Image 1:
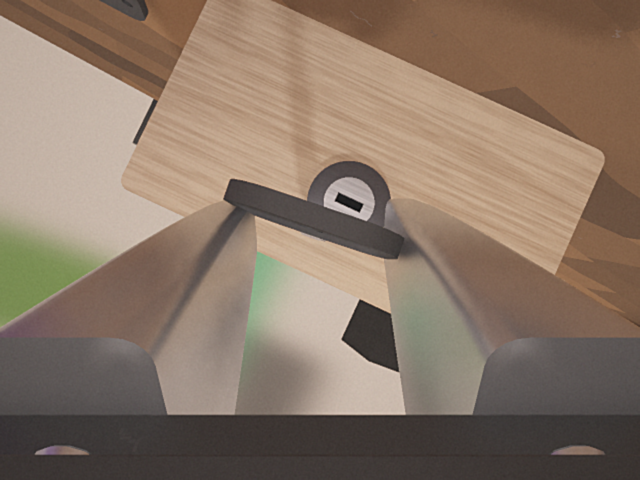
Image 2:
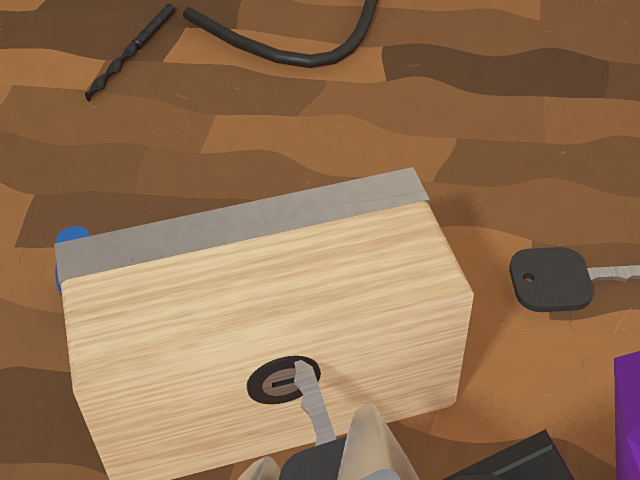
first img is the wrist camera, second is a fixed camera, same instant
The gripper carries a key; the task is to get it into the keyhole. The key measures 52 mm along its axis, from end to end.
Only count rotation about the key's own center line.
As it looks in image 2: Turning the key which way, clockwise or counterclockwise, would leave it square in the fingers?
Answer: Counterclockwise
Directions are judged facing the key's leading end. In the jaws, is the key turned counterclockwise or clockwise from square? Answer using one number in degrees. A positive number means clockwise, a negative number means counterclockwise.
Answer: -19
